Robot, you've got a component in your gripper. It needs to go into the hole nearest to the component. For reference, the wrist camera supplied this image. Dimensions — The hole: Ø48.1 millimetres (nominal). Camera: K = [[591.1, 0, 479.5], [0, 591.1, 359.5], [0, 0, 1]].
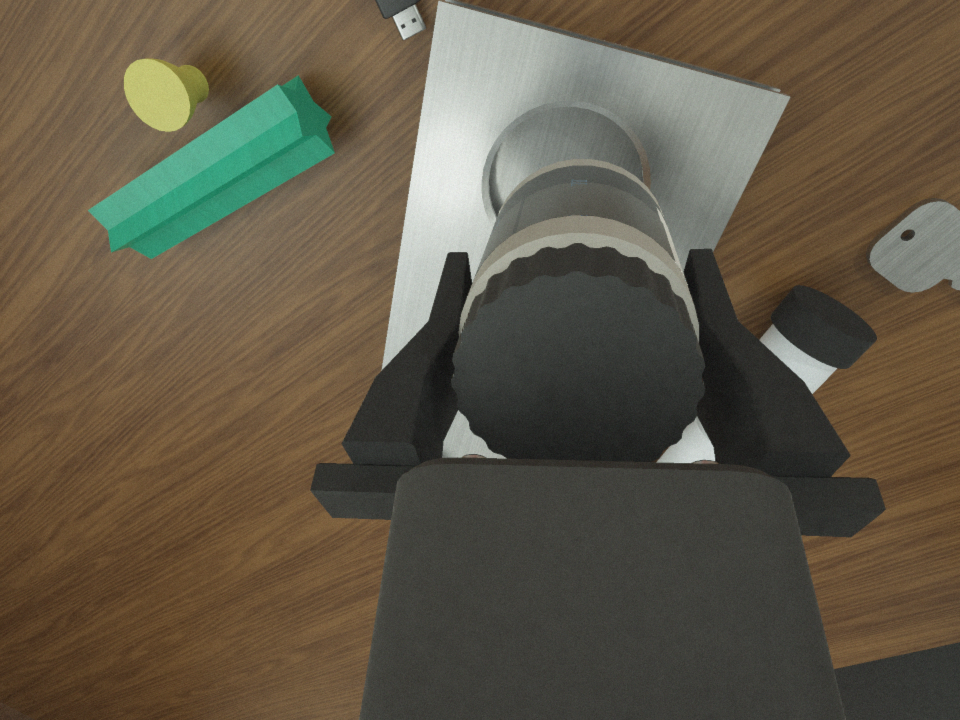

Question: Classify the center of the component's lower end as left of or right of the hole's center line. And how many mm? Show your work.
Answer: Leading end at [577, 243], hole at [564, 190]
Gap along the axis ≈ 32.1 mm
Pushed straight in, it lands at [577, 202]
Its miss has a component of 13.9 px right
Scale that way ≈ 3.24 px/mm
Offset = 13.9 / 3.24 = 4.3 mm
=> 4.3 mm right
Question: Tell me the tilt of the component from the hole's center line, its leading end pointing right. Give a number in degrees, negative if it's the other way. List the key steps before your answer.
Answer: Leading end at [577, 243]
50 mm back along its center line: [575, 335]
If it were straight, that would be at [577, 344]
The difference has a component of 2.3 px left
At about 5.07 px/mm, that's 2.3 / 5.07 = 0.5 mm
Its back end leans asin(0.5 / 50) = 1° that way, so its leading end points right
=> 1
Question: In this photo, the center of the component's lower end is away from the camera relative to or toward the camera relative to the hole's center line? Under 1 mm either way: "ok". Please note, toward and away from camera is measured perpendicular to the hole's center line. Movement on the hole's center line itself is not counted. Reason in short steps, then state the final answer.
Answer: Leading end at [577, 243], hole at [564, 190]
Gap along the axis ≈ 32.1 mm
Pushed straight in, it lands at [577, 202]
Its miss has a component of 12.1 px away from the camera
Scale that way ≈ 3.14 px/mm
Offset = 12.1 / 3.14 = 3.9 mm
=> away
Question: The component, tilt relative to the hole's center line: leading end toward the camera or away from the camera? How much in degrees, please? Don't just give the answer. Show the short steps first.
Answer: Leading end at [577, 243]
50 mm back along its center line: [575, 335]
If it were straight, that would be at [577, 344]
The difference has a component of 9.0 px toward the camera
At about 4.22 px/mm, that's 9.0 / 4.22 = 2.1 mm
Its back end leans asin(2.1 / 50) = 2° that way, so its leading end points away from the camera
=> 2° away
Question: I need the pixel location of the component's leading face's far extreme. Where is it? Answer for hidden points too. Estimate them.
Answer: [574, 312]
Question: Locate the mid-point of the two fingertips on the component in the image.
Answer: [574, 287]
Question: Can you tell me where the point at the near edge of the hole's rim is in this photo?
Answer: [566, 108]
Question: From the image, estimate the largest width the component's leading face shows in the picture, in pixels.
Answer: 157
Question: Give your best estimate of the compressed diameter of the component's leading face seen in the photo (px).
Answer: 146
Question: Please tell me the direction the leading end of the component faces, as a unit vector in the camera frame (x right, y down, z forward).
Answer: [0.15, -0.53, 0.84]
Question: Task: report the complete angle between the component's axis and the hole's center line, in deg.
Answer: 2
